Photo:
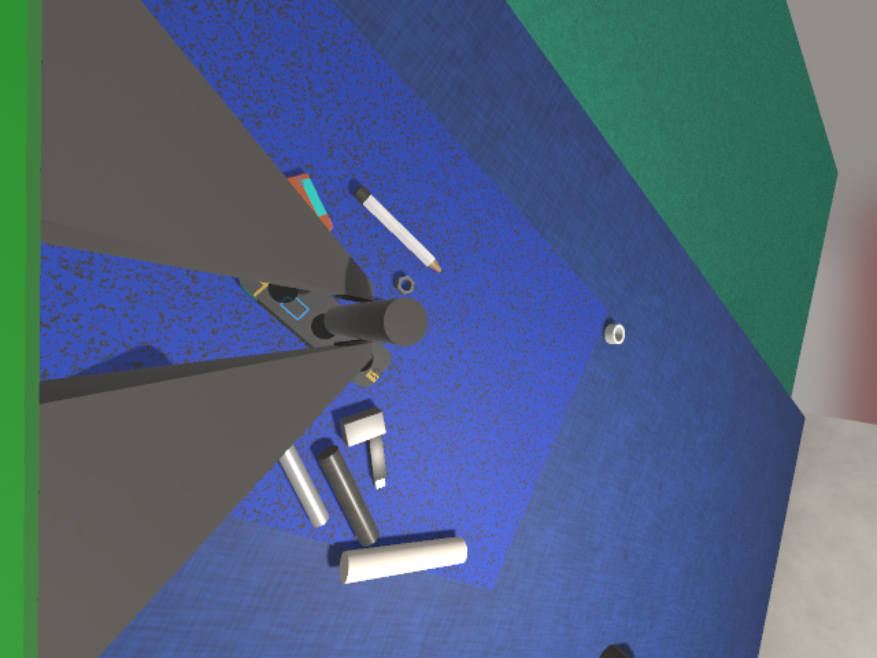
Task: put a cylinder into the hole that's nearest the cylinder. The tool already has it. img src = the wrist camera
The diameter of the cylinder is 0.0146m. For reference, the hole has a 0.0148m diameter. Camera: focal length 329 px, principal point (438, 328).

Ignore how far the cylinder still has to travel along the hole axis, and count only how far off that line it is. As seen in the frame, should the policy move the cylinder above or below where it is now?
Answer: Below
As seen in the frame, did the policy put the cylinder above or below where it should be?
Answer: Above
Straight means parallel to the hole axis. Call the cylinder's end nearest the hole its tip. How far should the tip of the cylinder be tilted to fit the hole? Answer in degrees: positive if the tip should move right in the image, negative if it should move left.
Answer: +2°
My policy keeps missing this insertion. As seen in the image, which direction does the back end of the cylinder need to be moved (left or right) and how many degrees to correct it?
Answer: Left, 2 degrees
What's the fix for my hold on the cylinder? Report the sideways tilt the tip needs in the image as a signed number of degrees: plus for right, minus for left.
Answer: 2°
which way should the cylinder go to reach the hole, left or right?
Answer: left
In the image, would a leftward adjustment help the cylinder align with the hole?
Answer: Yes
